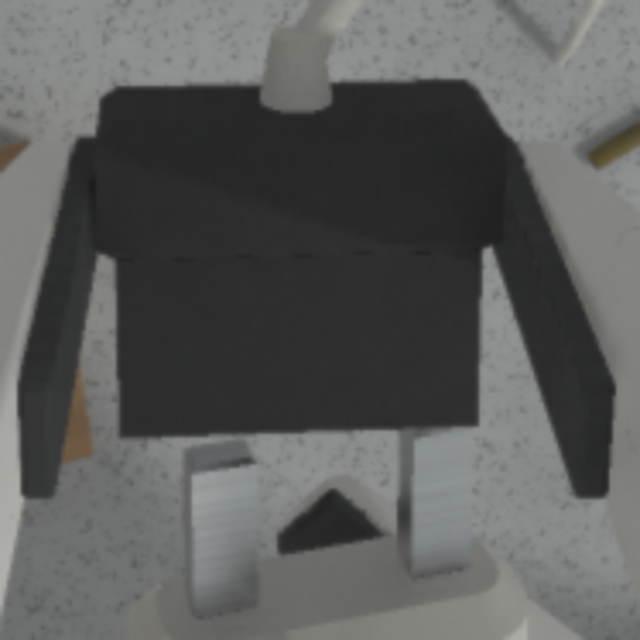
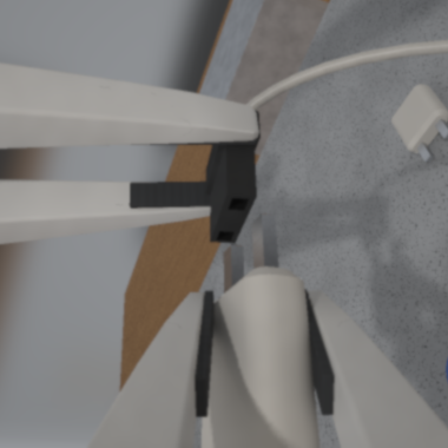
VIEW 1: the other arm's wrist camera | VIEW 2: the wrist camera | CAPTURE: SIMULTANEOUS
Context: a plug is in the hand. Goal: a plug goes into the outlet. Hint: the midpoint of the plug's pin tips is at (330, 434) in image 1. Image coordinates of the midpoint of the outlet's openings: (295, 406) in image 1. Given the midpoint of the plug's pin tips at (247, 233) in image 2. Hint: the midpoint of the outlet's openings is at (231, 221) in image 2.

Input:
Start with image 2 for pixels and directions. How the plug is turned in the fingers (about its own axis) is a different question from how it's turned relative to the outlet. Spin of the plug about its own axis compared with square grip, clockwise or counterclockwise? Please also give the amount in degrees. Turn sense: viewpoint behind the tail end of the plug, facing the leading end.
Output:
Clockwise, 22°
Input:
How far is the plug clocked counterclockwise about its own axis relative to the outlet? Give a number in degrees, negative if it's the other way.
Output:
-11
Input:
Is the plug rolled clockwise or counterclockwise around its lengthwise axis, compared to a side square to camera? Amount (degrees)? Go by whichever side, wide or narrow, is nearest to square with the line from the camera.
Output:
Clockwise, 24°
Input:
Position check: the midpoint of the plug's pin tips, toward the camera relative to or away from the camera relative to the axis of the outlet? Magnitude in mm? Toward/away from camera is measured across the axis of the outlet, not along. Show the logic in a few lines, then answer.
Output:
Image 2: leading end at (247, 233), outlet at (231, 221)
Image 1: leading end at (330, 434), outlet at (295, 406)
Let g be the gap along the axis, d the offset away from image 2's camera, and s the offset to the right in image 2
s ≈ 4.6 mm
In image 2 it looks 3.7 mm out along the axis: 0.9 g + 0.43 d - 0.01 s = 3.7
In image 1 it looks 3.4 mm across the axis (right is positive): -0.99 d + 0.11 s = 3.4
Solving: g = 5.6 mm, d = -2.9 mm
Answer: Toward, 2.9 mm
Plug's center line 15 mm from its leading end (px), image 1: (329, 574)
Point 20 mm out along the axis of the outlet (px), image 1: (294, 599)
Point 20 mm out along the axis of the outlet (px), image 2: (232, 287)
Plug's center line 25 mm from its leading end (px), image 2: (250, 323)
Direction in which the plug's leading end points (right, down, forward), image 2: [-0.02, -0.85, 0.53]
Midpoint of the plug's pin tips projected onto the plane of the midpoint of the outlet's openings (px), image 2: (246, 216)
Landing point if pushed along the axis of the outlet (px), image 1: (330, 381)
